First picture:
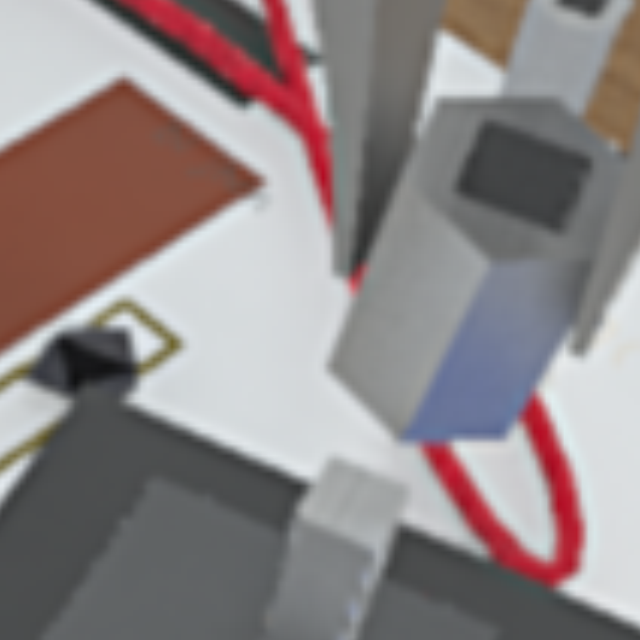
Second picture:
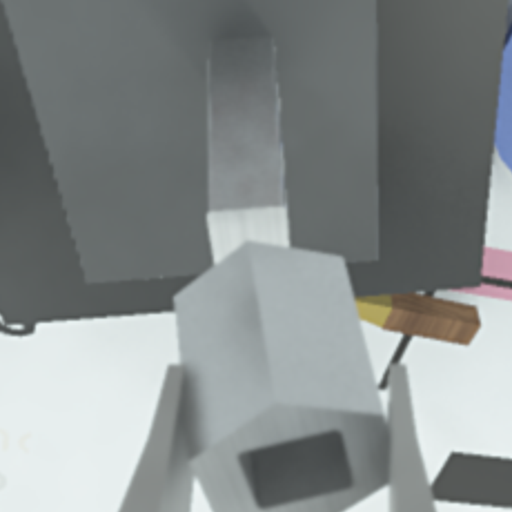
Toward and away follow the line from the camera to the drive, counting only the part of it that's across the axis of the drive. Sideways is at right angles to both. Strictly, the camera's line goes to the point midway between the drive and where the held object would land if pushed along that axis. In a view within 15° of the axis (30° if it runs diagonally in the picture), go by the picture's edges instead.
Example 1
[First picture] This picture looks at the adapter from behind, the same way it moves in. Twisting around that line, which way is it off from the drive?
Counterclockwise.
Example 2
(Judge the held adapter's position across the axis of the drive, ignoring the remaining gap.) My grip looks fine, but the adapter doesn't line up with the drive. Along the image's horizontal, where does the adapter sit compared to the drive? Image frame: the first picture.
To the right of it.
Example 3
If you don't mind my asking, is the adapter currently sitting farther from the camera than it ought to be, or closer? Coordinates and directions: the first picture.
farther
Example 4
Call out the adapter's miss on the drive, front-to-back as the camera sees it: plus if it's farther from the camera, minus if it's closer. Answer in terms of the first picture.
+5 mm
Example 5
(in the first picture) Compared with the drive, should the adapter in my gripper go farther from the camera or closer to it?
It should go closer to the camera.
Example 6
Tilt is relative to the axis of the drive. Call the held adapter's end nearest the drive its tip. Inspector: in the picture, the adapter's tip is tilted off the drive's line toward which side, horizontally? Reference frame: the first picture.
Left
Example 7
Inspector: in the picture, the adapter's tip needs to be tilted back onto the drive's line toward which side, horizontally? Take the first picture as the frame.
Right
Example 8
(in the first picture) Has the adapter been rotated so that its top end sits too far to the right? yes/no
yes
